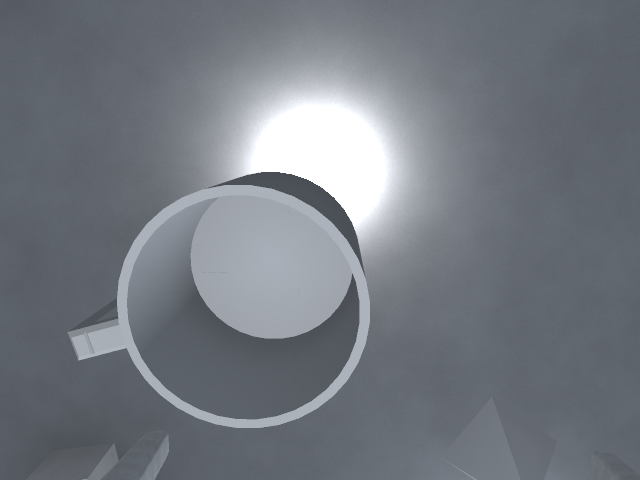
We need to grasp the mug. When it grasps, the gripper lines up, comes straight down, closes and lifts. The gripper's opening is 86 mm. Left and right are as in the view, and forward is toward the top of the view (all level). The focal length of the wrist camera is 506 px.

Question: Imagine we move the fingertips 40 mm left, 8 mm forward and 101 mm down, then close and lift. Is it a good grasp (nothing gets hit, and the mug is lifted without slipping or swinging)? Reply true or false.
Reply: false

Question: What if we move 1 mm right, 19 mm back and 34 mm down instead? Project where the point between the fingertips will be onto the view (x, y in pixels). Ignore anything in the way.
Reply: (370, 440)

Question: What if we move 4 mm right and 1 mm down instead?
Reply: (396, 451)
